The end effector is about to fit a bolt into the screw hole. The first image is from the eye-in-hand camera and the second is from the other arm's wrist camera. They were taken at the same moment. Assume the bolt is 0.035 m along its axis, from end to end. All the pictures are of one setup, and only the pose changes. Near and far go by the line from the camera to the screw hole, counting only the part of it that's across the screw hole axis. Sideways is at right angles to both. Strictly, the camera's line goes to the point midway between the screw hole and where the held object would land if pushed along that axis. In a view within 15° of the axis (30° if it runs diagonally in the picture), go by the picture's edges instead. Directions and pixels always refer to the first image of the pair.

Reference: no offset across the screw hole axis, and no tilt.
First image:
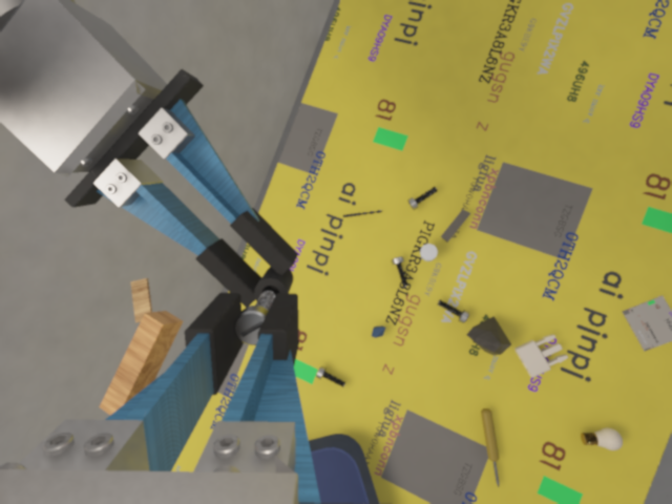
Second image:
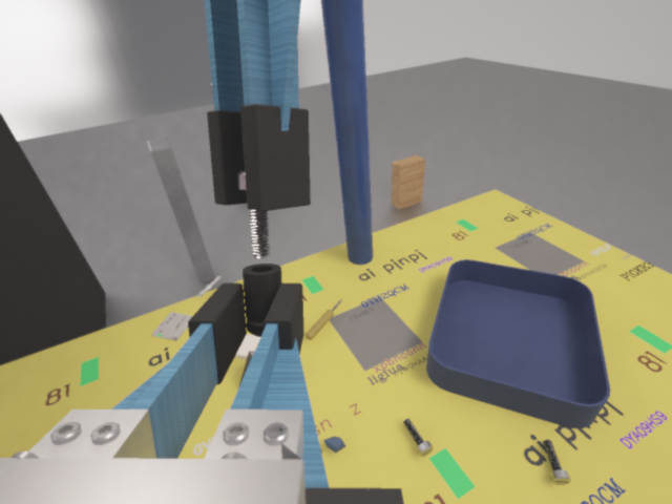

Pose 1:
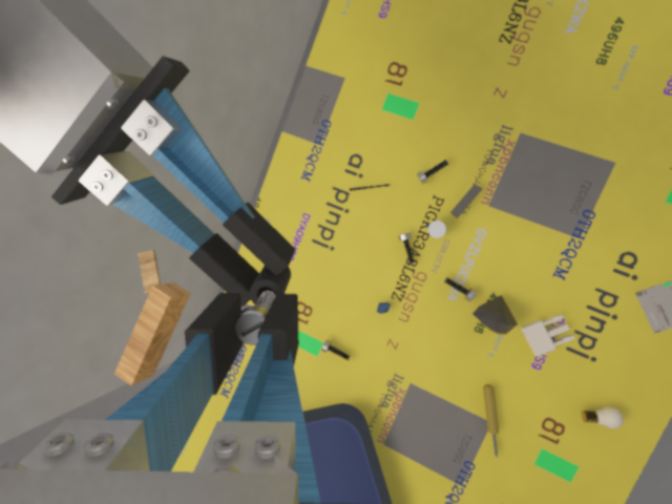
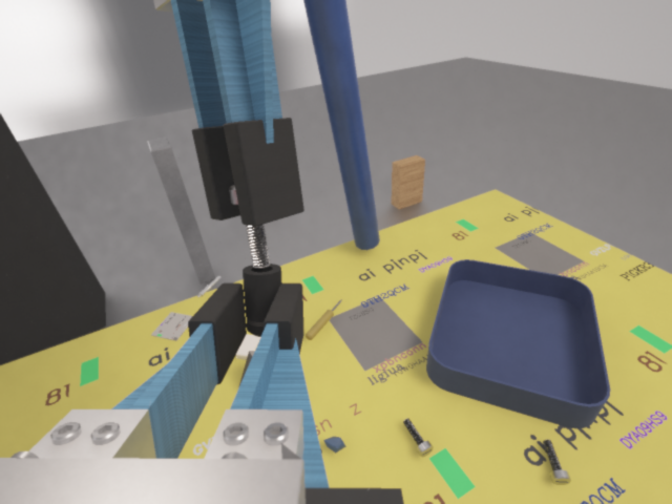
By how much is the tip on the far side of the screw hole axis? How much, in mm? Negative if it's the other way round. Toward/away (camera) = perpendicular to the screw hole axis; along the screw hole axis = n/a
0.3
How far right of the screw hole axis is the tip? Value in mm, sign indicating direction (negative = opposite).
1.6
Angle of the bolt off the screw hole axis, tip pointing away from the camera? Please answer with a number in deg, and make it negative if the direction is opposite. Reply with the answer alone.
7
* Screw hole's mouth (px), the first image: (266, 295)
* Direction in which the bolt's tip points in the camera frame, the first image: [0.01, -0.23, 0.97]
